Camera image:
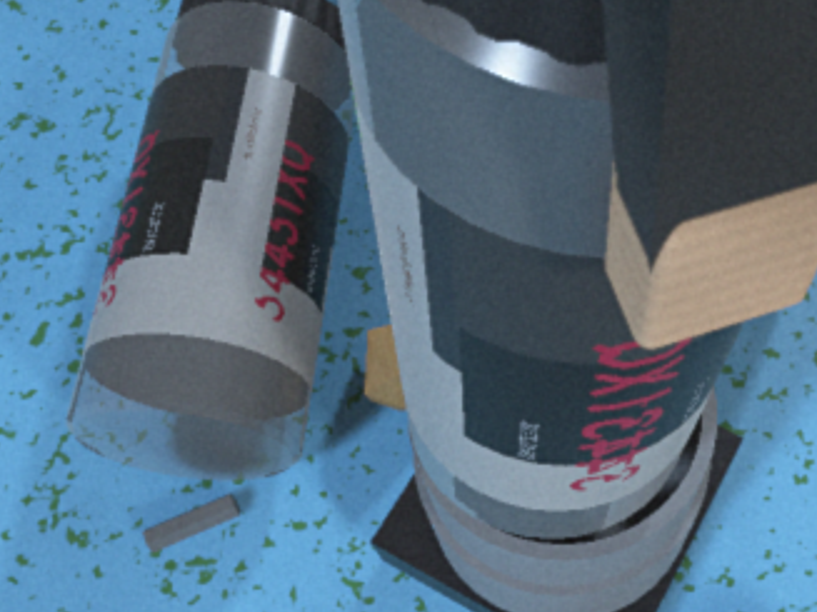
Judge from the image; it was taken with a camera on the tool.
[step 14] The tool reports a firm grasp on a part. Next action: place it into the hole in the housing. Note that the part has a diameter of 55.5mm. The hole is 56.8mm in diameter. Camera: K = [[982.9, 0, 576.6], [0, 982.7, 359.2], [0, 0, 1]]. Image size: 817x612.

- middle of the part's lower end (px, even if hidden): [548, 407]
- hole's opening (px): [563, 406]
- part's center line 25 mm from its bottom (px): [556, 349]
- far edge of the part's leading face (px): [548, 296]
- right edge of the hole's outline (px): [702, 406]
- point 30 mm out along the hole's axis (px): [564, 342]
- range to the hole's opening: 20.0 cm
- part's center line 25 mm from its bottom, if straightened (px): [547, 354]
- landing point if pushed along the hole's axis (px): [548, 411]
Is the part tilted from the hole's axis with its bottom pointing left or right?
left
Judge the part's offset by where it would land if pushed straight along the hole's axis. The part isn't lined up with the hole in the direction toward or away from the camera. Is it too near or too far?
Too near
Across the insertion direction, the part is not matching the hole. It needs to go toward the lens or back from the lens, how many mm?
Back from the lens, 1 mm.
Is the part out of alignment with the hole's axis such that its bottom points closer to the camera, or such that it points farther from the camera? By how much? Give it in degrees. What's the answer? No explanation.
3 degrees closer
